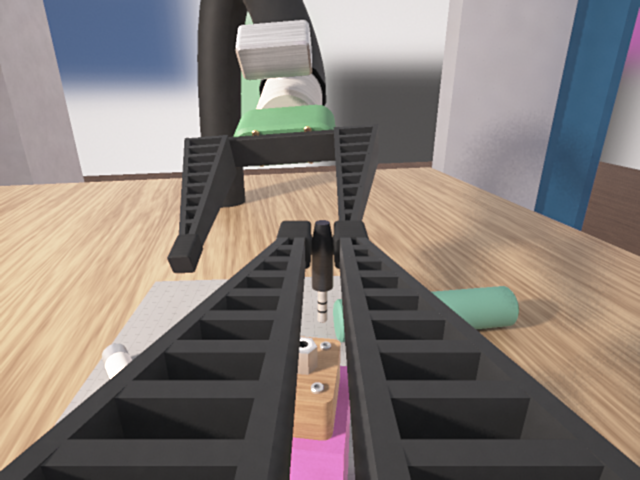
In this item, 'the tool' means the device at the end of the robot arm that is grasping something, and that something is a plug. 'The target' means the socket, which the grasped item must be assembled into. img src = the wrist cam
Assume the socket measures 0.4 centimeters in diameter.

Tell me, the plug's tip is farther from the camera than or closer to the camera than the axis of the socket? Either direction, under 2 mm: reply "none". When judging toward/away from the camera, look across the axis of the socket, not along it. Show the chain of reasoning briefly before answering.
Lower end at (322, 320), socket at (302, 344)
Gap along the axis ≈ 4.1 mm
Pushed straight in, it lands at (322, 330)
Its miss has a component of 13.5 px farther from the camera
Scale that way ≈ 1.7 px/mm
Offset = 13.5 / 1.7 = 7.9 mm
Final answer: farther
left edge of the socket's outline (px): (297, 344)
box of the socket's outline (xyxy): [297, 340, 308, 347]
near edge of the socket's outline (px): (302, 347)
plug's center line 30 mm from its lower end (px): (322, 244)
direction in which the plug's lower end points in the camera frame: [0.00, 0.93, 0.37]
